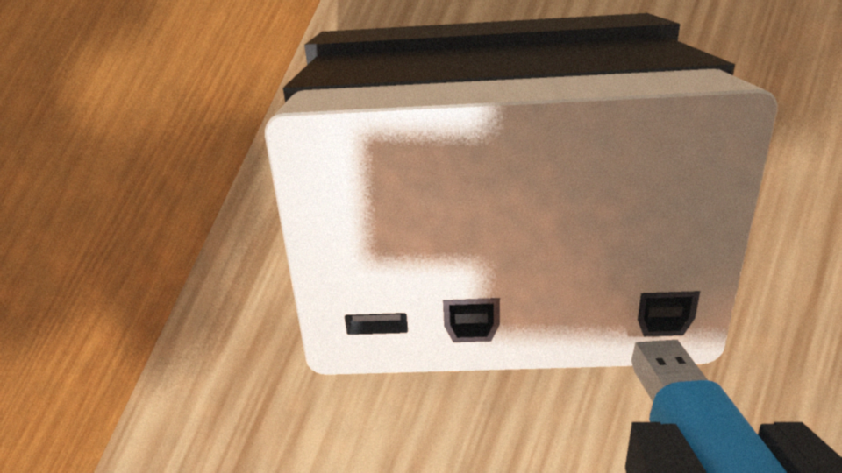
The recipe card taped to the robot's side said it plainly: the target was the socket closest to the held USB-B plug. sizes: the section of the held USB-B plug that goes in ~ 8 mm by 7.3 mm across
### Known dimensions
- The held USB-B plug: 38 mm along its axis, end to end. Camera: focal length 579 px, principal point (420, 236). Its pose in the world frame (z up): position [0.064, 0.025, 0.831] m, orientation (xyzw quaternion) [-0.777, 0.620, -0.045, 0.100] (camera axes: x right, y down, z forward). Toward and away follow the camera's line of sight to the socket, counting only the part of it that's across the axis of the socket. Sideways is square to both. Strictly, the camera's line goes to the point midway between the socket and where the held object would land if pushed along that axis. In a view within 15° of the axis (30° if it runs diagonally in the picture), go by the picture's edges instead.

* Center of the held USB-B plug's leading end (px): (651, 355)
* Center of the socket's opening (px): (666, 314)
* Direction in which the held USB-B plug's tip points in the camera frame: [-0.10, -0.49, 0.87]
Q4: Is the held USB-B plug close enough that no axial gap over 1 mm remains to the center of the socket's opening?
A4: No
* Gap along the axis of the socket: 7.8 mm
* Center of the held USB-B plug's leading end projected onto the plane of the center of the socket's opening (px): (638, 330)
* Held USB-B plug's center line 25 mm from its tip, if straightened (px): (708, 462)
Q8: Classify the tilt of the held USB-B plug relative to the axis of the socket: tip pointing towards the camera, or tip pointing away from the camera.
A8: Towards
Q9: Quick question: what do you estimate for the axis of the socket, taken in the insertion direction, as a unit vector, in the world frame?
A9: [0.61, 0.16, -0.78]
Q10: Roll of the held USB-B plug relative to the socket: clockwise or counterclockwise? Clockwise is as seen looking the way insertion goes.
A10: Clockwise
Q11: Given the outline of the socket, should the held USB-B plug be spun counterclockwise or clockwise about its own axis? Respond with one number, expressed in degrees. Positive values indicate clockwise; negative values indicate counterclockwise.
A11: -3.3
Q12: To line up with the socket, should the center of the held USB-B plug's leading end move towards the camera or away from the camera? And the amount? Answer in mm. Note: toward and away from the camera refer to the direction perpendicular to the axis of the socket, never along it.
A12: Towards, 0.6 mm
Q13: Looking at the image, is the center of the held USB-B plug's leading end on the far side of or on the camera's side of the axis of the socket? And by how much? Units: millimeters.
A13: Far side, 0.6 mm
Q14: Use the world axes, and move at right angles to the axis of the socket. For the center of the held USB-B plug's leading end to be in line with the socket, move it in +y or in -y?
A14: -y
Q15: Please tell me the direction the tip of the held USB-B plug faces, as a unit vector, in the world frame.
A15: [0.61, 0.29, -0.74]
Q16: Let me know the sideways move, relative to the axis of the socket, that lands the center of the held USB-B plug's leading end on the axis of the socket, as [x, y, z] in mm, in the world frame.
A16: [3.9, -4.1, 2.2]
